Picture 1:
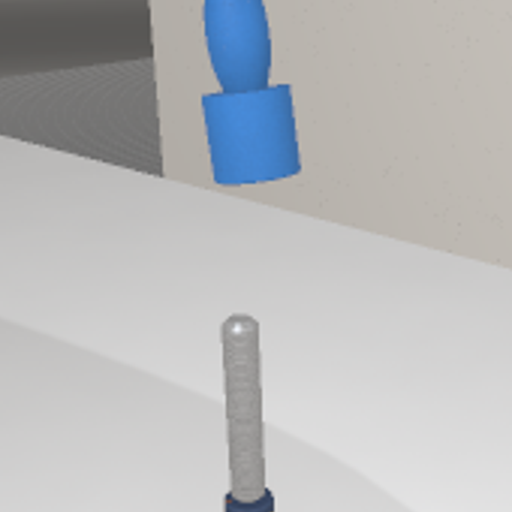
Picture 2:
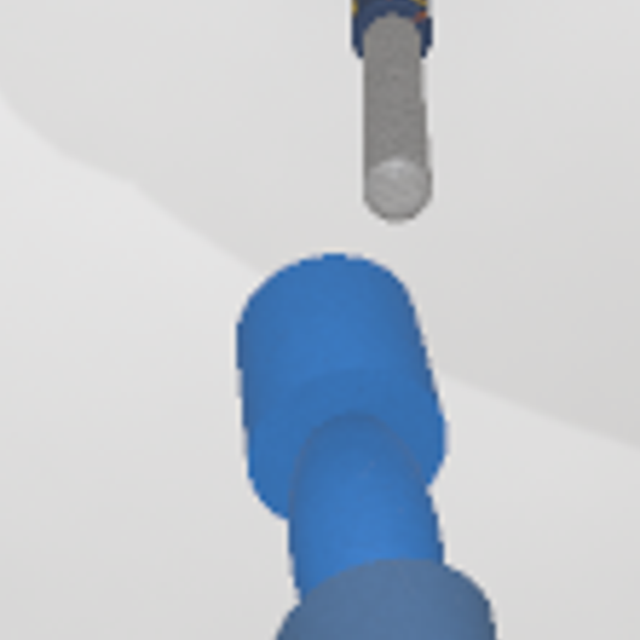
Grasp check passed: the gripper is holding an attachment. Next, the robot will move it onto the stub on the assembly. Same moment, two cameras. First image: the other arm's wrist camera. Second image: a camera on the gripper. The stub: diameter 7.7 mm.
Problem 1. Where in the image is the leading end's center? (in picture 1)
[257, 176]
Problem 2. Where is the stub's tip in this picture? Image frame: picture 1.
[239, 318]
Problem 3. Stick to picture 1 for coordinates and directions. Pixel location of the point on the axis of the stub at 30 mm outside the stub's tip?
[232, 175]
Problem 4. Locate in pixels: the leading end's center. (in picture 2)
[326, 329]
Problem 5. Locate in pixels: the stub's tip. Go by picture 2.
[397, 196]
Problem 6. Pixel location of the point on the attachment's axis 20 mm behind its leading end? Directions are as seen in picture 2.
[356, 492]
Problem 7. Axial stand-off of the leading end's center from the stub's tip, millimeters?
31.4 mm
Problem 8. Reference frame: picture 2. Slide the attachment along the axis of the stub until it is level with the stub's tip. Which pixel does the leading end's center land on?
[333, 161]
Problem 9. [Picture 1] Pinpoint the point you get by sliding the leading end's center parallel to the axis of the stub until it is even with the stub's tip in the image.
[264, 331]
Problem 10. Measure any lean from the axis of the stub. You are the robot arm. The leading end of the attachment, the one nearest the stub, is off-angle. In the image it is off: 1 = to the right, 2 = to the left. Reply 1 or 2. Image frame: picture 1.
1
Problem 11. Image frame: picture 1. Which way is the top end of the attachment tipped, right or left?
It's tipped left.
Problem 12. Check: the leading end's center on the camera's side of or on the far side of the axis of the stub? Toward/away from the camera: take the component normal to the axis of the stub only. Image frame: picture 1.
camera's side
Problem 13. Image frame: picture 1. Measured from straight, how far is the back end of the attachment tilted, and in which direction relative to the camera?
6.9°, away from the camera
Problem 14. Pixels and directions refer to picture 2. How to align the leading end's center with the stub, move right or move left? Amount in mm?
6.9 mm right
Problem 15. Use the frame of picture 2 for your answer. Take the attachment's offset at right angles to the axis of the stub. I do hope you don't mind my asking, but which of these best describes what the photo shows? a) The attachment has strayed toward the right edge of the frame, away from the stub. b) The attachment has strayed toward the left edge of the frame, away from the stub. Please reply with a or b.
b
